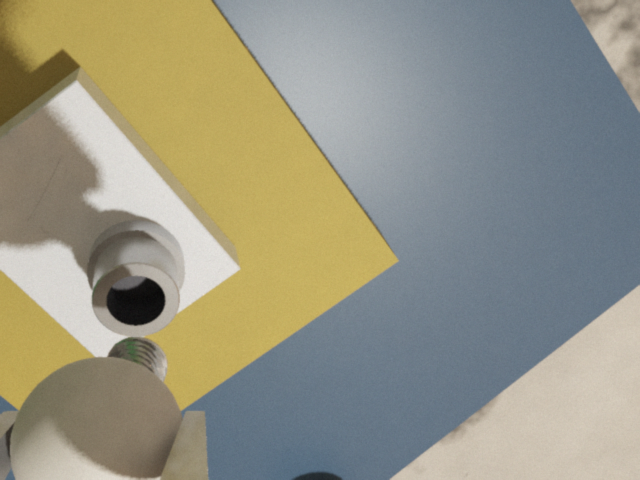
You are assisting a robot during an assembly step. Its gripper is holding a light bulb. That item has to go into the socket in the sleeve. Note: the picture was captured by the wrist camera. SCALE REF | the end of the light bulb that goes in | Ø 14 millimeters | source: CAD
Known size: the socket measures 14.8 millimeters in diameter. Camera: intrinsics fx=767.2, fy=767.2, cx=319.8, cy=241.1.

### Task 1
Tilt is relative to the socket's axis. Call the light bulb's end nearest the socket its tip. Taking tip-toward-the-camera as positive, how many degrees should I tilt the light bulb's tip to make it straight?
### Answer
7 degrees

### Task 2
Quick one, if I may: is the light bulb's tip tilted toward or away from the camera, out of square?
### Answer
Away

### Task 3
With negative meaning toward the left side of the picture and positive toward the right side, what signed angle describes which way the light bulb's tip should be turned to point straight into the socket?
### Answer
-12°

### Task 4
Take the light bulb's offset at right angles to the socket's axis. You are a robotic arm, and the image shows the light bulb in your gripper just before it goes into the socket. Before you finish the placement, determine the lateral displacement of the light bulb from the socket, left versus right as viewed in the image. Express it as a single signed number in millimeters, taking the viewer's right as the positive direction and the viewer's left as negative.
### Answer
+0.7 mm

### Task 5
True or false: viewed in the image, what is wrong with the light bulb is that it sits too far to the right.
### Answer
True

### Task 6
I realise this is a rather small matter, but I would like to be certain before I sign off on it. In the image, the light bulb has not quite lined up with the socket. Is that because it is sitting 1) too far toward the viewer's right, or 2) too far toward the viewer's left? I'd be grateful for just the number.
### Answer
1

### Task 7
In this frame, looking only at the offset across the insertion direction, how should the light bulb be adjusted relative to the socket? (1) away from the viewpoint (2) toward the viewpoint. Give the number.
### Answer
2

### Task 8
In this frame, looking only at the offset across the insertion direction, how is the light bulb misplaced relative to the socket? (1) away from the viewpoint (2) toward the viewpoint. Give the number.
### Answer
1
